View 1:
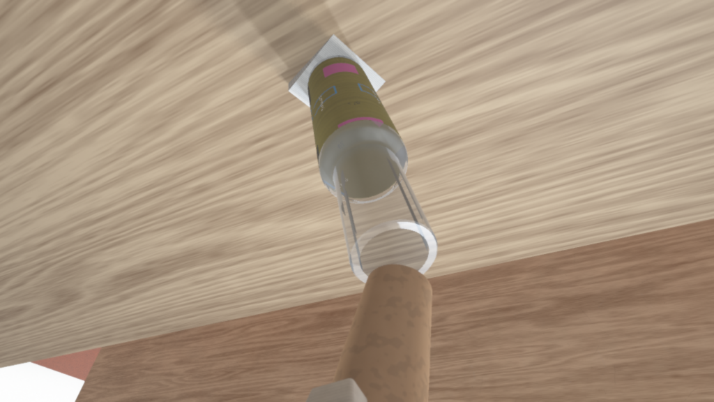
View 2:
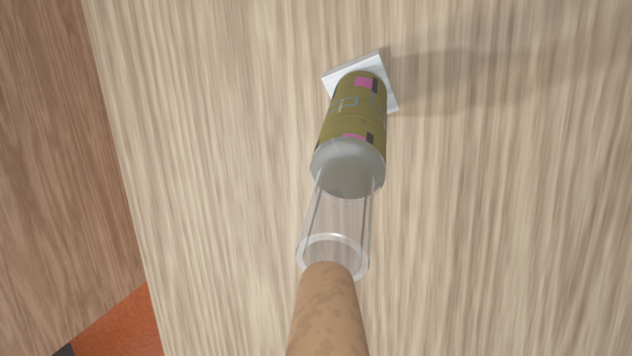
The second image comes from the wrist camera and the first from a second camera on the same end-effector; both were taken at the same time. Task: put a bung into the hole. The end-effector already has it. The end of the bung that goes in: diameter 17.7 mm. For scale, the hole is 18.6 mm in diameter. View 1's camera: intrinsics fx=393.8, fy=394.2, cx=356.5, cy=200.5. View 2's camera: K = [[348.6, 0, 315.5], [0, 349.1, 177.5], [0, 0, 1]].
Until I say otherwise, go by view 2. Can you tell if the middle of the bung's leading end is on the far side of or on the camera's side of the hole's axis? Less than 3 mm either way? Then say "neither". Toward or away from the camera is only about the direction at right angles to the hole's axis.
neither
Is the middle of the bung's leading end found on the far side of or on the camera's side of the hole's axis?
Camera's side
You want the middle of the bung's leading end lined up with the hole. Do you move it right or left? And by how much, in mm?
Right, 0.3 mm
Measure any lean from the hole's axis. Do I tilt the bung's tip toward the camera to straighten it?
Yes.
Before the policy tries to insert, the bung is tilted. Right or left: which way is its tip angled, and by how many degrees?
Left, 6 degrees
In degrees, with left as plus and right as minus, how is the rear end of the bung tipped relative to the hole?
-6°
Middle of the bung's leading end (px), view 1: (398, 288)
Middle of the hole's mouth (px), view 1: (394, 256)
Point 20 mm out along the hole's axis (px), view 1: (415, 318)
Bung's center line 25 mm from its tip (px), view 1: (380, 385)
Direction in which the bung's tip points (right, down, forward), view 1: [0.22, -0.55, 0.80]
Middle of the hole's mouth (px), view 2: (331, 261)
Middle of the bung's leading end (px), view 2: (326, 285)
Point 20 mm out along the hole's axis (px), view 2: (321, 318)
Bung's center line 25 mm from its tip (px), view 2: (327, 350)
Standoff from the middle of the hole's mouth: 10.5 mm
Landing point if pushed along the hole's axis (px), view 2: (331, 257)
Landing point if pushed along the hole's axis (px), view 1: (389, 259)
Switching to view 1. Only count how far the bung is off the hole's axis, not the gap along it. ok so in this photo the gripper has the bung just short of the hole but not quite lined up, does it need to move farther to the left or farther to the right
farther to the right
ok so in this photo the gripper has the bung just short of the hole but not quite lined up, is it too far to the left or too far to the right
too far to the left
